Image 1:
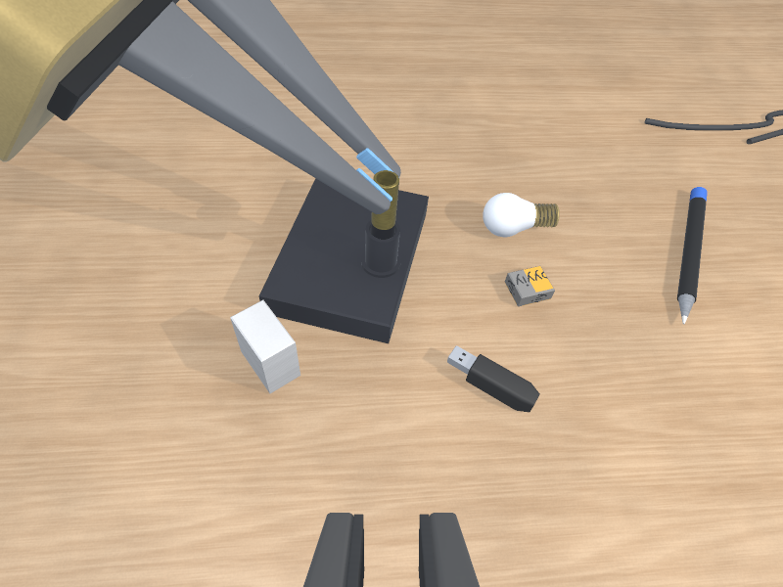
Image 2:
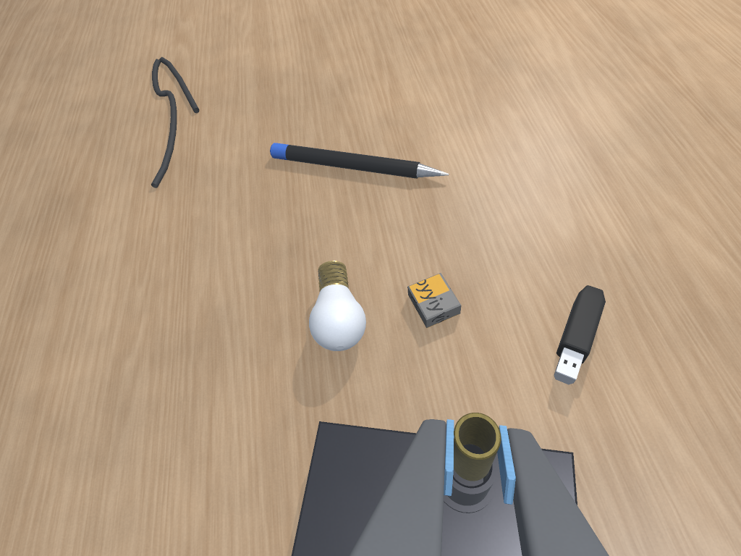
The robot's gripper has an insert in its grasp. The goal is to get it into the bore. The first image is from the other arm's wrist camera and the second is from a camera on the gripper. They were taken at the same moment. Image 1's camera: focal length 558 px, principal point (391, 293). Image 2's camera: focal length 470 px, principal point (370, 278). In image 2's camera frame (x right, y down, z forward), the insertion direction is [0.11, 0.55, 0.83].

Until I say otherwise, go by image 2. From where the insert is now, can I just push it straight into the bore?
Yes. It's lined up and straight, so push it straight in.
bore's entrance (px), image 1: (383, 229)
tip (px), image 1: (383, 220)
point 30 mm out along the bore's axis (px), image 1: (386, 183)
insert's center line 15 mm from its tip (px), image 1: (385, 197)
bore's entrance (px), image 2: (469, 464)
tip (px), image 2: (471, 460)
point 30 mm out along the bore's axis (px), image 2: (477, 437)
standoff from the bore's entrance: 5.8 mm
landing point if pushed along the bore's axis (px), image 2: (469, 464)
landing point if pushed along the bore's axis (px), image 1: (382, 229)

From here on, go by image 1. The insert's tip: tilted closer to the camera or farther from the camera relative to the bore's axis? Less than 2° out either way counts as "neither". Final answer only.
neither

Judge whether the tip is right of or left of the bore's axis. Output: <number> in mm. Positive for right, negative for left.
-0.1
